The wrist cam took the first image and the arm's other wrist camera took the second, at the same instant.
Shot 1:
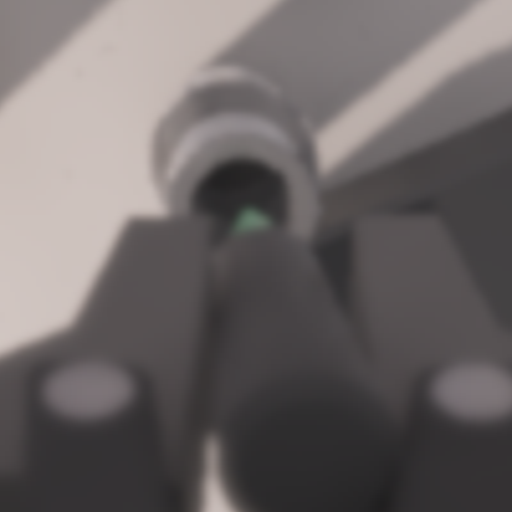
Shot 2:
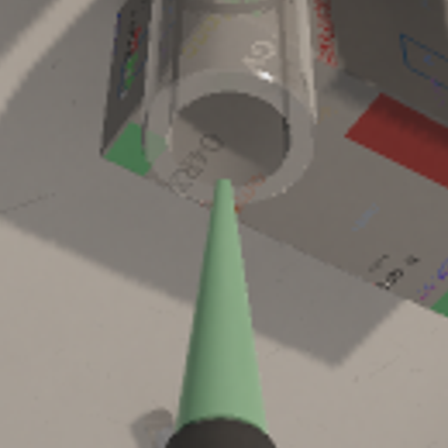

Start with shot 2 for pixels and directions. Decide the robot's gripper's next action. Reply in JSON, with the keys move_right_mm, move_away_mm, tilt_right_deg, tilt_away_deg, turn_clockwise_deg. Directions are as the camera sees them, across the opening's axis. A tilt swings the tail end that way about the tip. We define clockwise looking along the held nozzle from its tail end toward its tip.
{"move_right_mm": 0.6, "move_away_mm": -0.1, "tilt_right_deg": 0, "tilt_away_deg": 0, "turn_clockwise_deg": 0}
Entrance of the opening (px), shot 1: (242, 209)
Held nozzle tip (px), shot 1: (249, 217)
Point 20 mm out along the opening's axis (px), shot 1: (248, 237)
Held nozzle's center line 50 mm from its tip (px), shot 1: (274, 320)
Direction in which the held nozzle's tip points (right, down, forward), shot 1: [-0.08, 0.03, 1.00]
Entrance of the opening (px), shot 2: (229, 141)
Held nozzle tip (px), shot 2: (223, 184)
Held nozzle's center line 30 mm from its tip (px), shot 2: (221, 412)
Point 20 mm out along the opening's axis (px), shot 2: (228, 274)
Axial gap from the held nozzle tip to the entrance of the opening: 6.9 mm
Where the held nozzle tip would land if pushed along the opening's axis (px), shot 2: (223, 142)
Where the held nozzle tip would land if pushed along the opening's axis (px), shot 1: (247, 209)
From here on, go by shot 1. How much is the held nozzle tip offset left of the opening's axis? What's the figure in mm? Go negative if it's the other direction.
-0.6
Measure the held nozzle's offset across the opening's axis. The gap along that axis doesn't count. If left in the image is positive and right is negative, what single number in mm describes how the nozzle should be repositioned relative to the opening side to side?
+0.6 mm
